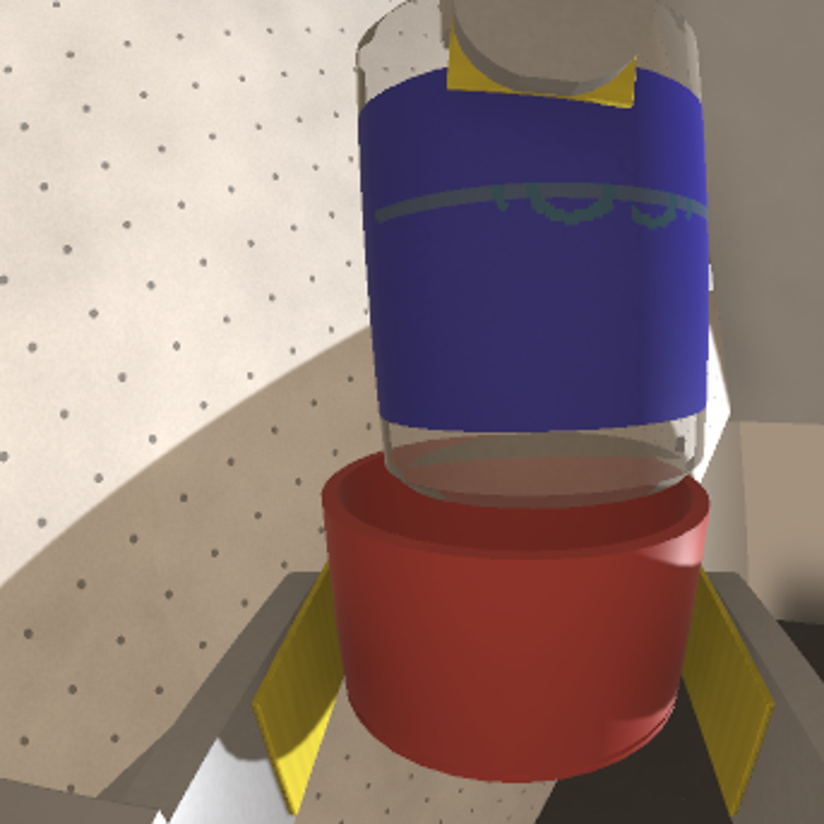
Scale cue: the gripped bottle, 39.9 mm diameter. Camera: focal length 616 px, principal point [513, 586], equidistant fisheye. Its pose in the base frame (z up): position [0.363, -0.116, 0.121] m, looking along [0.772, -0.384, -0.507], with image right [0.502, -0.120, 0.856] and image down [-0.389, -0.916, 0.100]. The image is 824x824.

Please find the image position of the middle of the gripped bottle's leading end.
[544, 462]

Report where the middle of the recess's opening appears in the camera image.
[516, 479]

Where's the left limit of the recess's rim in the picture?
[345, 476]

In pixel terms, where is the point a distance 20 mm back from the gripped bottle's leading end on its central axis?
[539, 303]

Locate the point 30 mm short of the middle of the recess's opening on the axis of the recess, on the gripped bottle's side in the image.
[521, 230]

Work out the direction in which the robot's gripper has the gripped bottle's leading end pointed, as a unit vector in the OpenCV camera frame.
[0.05, 0.89, 0.44]

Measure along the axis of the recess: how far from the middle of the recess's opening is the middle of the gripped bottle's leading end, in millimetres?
1.4 mm

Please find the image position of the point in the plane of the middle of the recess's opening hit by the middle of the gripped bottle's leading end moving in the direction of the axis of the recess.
[544, 472]

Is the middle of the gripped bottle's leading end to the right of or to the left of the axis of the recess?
Right

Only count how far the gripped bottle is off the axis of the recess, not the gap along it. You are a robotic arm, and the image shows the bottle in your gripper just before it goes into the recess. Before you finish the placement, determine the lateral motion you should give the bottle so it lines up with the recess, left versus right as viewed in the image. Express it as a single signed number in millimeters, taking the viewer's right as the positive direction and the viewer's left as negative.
-3.5 mm

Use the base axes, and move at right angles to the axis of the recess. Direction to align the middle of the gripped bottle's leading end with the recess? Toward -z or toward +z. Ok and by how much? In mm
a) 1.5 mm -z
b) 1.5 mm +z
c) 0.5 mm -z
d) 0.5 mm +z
a

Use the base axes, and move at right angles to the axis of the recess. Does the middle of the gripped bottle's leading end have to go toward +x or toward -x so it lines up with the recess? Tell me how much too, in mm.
4.5 mm -x

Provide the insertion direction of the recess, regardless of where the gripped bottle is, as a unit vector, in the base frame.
[0.00, -0.99, -0.16]

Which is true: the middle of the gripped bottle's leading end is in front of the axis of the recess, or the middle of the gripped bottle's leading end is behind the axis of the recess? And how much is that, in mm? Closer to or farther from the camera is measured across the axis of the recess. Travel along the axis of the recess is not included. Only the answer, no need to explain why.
3.3 mm behind

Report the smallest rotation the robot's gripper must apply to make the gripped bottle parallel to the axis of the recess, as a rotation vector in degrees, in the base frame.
[4, 0, -1]

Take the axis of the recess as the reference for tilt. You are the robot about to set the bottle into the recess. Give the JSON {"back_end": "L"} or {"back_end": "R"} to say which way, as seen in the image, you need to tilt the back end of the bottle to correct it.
{"back_end": "R"}

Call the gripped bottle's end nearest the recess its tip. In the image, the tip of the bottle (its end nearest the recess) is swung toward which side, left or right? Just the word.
right
